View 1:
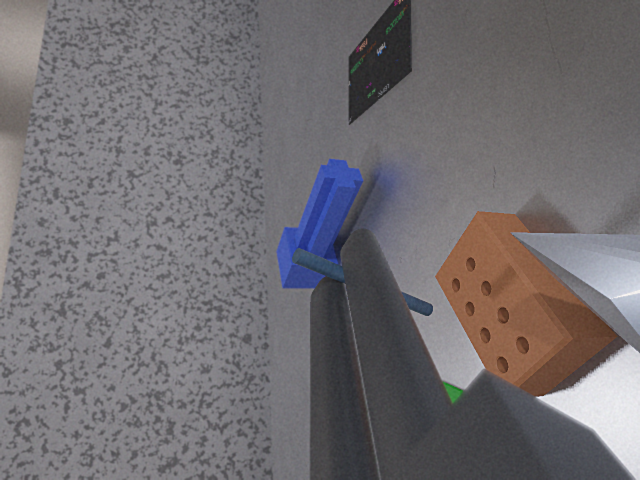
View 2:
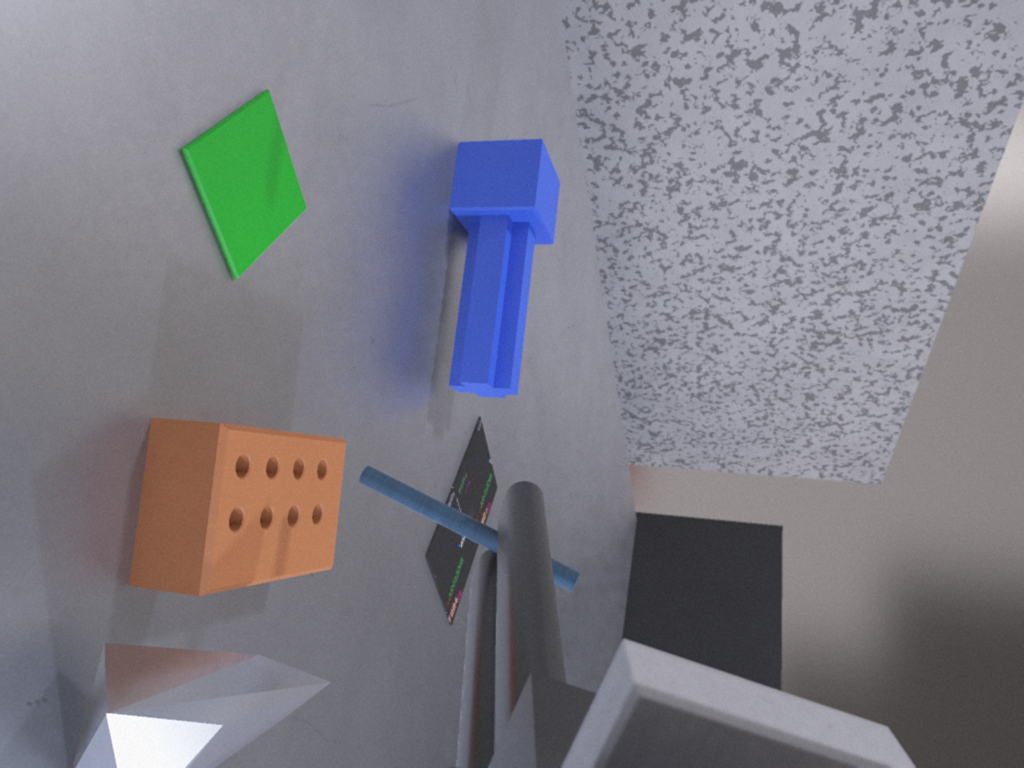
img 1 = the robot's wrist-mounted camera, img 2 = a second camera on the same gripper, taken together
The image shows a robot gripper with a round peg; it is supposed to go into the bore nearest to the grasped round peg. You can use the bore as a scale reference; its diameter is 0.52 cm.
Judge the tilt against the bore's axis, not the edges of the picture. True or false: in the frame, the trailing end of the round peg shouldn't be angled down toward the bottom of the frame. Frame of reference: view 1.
False
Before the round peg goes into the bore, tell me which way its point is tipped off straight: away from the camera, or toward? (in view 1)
Away
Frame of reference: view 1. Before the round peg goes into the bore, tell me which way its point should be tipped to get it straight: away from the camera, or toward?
Toward
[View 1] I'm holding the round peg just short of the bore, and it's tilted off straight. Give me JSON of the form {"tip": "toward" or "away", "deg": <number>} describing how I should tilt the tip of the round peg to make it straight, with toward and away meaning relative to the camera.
{"tip": "toward", "deg": 13.7}
